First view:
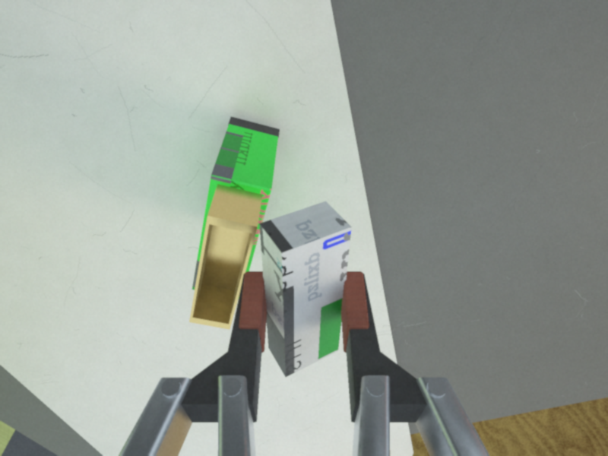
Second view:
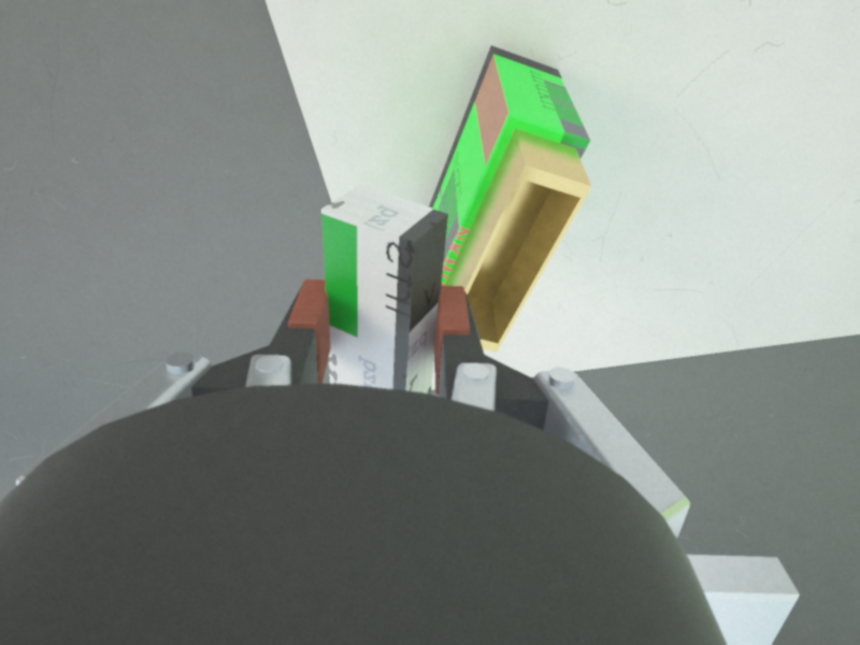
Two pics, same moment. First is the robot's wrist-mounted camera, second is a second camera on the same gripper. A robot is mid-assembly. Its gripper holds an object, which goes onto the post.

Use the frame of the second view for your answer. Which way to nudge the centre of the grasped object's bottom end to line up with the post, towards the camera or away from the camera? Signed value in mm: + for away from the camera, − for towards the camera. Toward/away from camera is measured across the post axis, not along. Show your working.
The second view: leading end at (398, 309), post at (509, 270)
The first view: leading end at (293, 281), post at (219, 279)
Let g be the gap along the axis, d the offset away from the second view's camera, and s the offset to the right in the second view
s ≈ -26.6 mm
In the second view it looks 4.2 mm out along the axis: 0.6 g + 0.79 d + 0.12 s = 4.2
In the first view it looks -3.9 mm out along the axis: 0.72 g - 0.64 d + 0.28 s = -3.9
Solving: g = 7.9 mm, d = 3.4 mm
Answer: -3.4
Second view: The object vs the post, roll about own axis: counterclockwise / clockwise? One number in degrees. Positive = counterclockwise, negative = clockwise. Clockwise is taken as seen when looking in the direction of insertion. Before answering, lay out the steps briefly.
Across its leading end, its midline runs from (361, 294) to (438, 325)
Matched to the post, that would run from (362, 285) to (435, 334)
So it's rolled about 16° counterclockwise
Answer: +16
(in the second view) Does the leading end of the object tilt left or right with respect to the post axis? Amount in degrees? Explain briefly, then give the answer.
Leading end at (398, 309)
10 mm back along its center line: (375, 332)
If it were straight, that would be at (397, 338)
The difference has a component of 21.9 px left
At about 4.49 px/mm, that's 21.9 / 4.49 = 4.9 mm
Its rear end leans asin(4.9 / 10) = 29° that way, so its leading end points right
Answer: 29° right
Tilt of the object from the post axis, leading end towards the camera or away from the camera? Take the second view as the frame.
away
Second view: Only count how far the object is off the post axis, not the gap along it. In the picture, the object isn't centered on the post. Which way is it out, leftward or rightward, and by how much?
Leftward, 26.6 mm
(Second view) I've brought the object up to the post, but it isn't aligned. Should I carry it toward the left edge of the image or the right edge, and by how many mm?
The right edge, 26.6 mm
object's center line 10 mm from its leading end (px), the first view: (309, 302)
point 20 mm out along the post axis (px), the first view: (209, 324)
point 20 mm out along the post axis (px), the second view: (519, 326)
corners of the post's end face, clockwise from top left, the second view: (525, 165), (592, 186), (496, 352), (441, 339)
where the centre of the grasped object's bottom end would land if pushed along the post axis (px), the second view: (399, 288)
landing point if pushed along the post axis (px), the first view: (294, 265)
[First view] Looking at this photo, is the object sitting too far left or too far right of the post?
It's sitting too far right.
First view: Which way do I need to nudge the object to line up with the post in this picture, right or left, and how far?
Left, 24.4 mm
